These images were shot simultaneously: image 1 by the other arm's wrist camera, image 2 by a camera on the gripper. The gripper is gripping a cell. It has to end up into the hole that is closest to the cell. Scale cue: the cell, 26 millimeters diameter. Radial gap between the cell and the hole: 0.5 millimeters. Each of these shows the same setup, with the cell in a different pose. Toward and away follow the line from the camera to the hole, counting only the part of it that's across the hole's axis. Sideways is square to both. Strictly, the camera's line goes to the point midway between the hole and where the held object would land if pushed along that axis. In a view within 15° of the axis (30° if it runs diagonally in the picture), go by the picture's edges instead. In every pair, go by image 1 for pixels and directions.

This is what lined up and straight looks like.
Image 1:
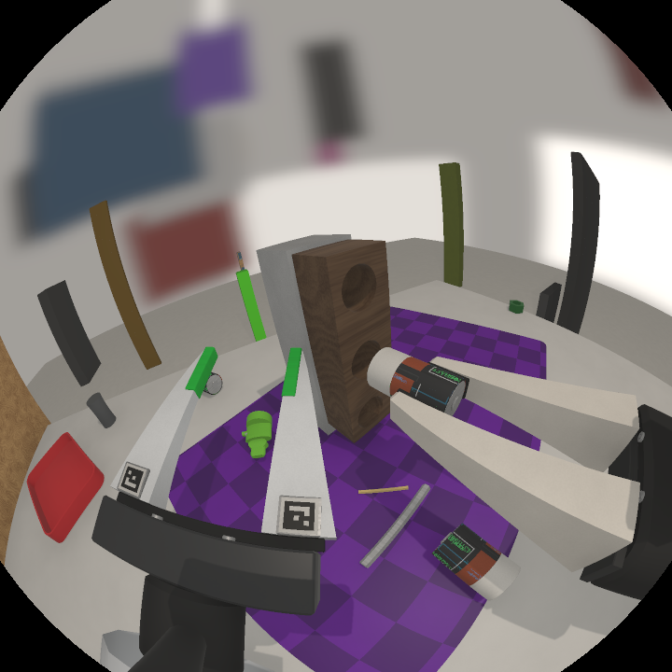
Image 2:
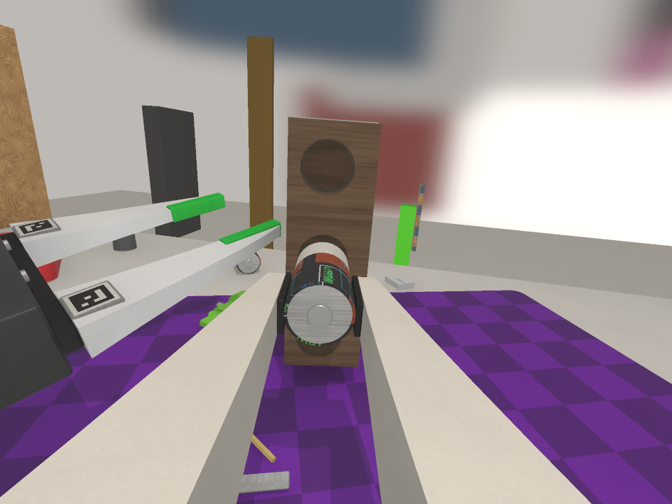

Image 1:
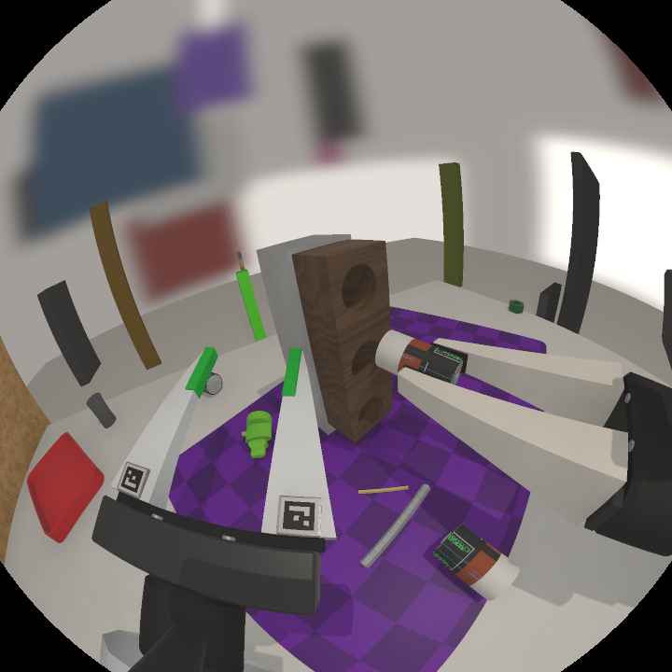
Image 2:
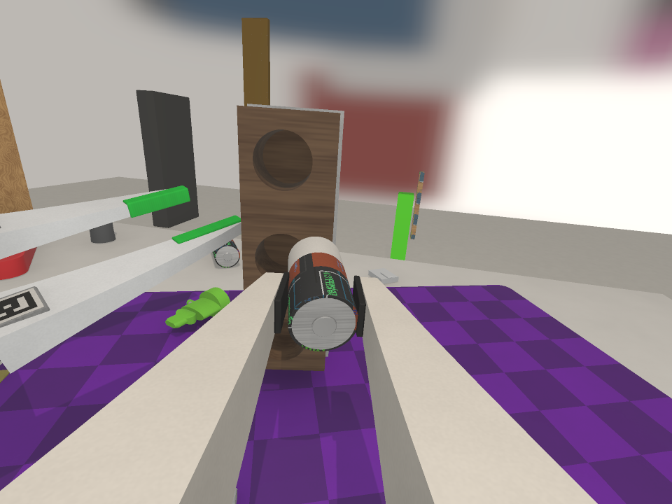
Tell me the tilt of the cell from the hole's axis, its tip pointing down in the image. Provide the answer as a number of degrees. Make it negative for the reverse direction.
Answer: 0
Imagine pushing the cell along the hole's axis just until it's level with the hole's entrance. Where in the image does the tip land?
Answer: (383, 347)
